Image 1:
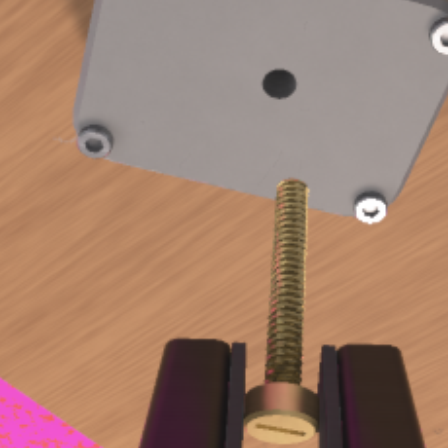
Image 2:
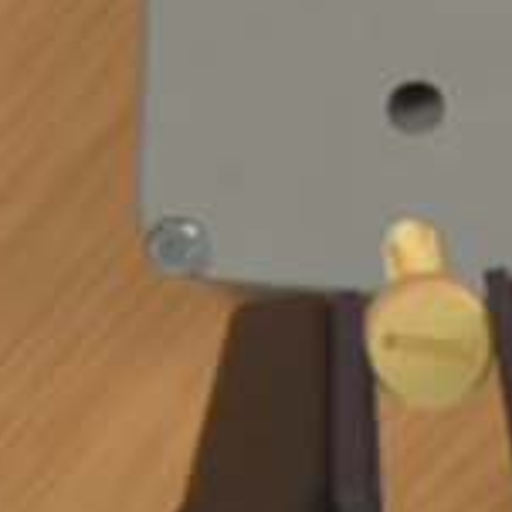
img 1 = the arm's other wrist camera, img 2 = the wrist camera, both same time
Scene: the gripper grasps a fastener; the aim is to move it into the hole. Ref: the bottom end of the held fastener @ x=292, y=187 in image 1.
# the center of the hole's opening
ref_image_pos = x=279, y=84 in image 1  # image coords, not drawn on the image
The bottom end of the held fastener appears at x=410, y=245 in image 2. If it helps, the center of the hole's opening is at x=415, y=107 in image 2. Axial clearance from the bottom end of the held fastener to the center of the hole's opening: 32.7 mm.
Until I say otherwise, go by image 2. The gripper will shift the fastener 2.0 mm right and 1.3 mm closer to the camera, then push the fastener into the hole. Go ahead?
Not yet. Tilt the fastener's tail end 14° farther from the camera, pivoting on its tip. Then make that move, and slide it straight in.
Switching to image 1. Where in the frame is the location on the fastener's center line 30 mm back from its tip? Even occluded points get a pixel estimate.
x=283, y=368
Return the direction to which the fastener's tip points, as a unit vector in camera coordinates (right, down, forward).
[0.05, -0.74, 0.68]
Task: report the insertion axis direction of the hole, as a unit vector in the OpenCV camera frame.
[0.00, -0.55, 0.83]
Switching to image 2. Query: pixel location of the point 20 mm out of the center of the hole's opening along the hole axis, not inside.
x=423, y=178
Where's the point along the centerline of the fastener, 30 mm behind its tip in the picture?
x=424, y=320
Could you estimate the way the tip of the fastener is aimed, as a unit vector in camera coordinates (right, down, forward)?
[0.09, -0.17, 0.98]
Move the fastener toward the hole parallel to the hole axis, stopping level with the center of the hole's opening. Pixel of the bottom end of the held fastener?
x=398, y=120
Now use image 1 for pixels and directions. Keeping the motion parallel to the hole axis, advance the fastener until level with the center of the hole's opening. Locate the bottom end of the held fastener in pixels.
x=290, y=79
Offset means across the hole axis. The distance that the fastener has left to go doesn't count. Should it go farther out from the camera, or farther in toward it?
Farther out from the camera, 1.1 mm.
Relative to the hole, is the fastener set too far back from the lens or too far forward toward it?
Too far forward toward the lens, 1.1 mm.
